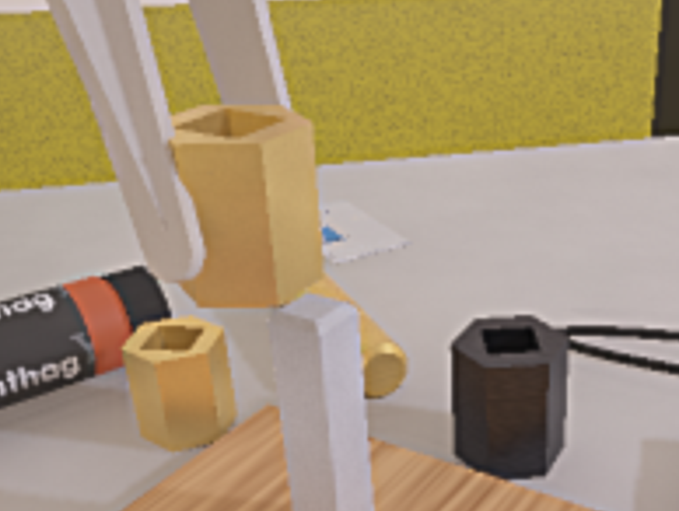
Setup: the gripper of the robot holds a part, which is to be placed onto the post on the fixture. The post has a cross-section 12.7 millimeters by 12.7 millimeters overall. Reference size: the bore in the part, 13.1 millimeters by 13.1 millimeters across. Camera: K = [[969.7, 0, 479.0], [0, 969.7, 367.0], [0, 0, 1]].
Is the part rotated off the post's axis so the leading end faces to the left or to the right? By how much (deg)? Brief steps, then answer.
Leading end at [249, 279]
20 mm back along its center line: [235, 166]
If it were straight, that would be at [233, 167]
The difference has a component of 2.0 px to the right
At about 6.34 px/mm, that's 2.0 / 6.34 = 0.3 mm
Its tail end leans asin(0.3 / 20) = 1° that way, so its leading end points to the left
Final answer: Left, 1 degree

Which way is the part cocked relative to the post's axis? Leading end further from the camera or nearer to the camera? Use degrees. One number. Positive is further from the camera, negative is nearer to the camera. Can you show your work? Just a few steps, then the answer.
If it were straight, the part would be seen about 66° from end-on
It's seen about 66° from end-on
Its tail end leans 66 - 66 = 0°
Final answer: 0

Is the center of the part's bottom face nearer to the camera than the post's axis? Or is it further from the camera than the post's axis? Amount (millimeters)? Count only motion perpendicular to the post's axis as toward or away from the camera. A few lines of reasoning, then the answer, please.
Leading end at [249, 279], post at [312, 306]
Gap along the axis ≈ 11.9 mm
Pushed straight on, it lands at [258, 340]
Its miss has a component of 27.8 px nearer to the camera
Scale that way ≈ 2.46 px/mm
Offset = 27.8 / 2.46 = 11.3 mm
Final answer: Nearer, 11.3 mm

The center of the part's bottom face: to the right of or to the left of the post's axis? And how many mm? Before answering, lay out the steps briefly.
Leading end at [249, 279], post at [312, 306]
Gap along the axis ≈ 11.9 mm
Pushed straight on, it lands at [258, 340]
Its miss has a component of 57.5 px to the left
Scale that way ≈ 5.53 px/mm
Offset = 57.5 / 5.53 = 10.4 mm
Final answer: Left, 10.4 mm

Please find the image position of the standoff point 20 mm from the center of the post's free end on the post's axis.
[301, 206]

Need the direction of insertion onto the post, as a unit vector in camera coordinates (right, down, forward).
[0.01, 0.86, 0.50]

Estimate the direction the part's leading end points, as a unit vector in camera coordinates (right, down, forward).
[-0.01, 0.87, 0.50]
